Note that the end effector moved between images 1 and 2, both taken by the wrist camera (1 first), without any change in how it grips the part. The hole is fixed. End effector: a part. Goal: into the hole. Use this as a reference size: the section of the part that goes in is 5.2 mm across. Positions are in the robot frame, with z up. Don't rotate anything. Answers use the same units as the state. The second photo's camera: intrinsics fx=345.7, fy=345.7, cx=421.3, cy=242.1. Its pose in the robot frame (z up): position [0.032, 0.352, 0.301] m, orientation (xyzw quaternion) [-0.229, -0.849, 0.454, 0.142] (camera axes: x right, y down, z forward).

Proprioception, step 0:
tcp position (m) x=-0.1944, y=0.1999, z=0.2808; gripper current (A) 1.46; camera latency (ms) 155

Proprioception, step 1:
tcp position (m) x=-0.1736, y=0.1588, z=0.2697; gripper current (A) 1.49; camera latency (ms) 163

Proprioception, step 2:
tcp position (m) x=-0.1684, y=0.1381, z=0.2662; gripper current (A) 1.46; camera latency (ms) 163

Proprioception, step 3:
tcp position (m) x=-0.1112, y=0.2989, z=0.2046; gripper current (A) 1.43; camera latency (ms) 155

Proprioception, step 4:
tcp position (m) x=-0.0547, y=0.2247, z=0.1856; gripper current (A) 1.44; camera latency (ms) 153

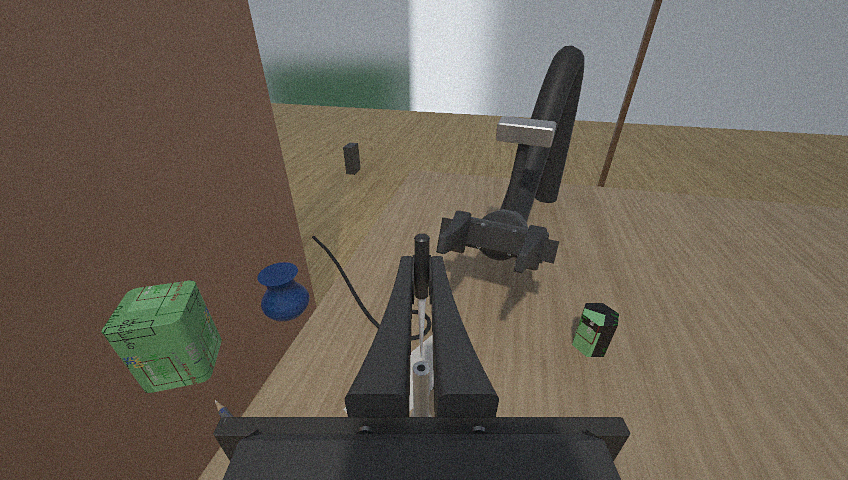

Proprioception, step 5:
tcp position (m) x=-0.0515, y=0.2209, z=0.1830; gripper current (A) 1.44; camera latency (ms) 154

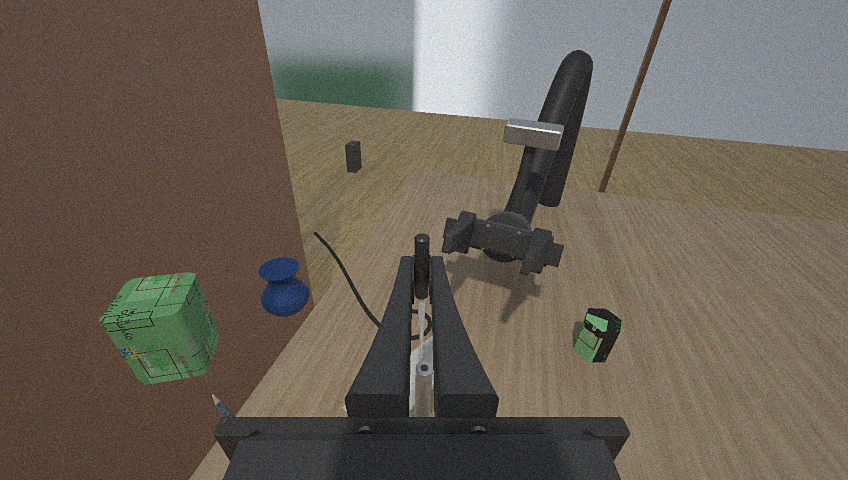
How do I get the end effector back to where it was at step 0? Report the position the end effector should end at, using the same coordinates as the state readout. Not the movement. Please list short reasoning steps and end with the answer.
Now at x=-0.0515, y=0.2209, z=0.1830
Move by x=-0.1429, y=-0.0210, z=0.0978
x: -0.0515 - 0.1429 = -0.1944
y: 0.2209 - 0.0210 = 0.1999
z: 0.1830 + 0.0978 = 0.2808
Final answer: x=-0.1944, y=0.1999, z=0.2808
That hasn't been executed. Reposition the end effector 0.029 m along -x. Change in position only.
x=-0.0290, y=0.0000, z=0.0000
